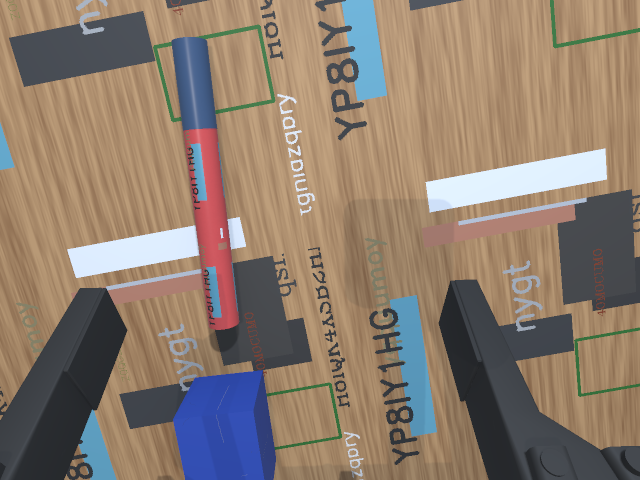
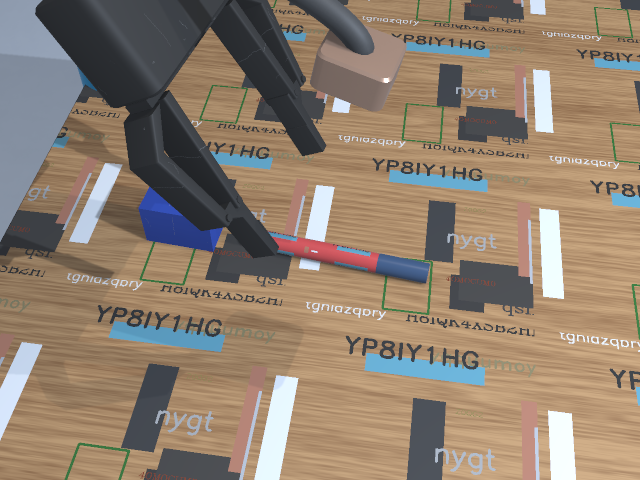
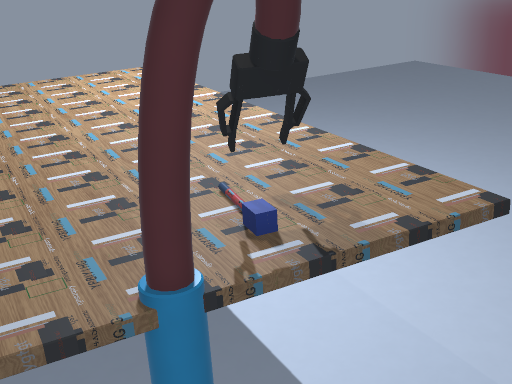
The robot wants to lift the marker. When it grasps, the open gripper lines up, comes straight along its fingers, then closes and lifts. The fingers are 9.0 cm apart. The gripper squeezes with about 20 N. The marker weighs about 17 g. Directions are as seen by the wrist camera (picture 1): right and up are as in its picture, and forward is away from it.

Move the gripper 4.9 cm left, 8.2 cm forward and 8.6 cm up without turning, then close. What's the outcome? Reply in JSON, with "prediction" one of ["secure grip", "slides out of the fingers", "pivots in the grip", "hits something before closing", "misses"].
{"prediction": "secure grip"}

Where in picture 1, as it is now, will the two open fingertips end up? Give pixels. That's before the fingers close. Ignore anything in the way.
(95, 96) and (288, 92)

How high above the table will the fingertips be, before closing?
1.2 cm
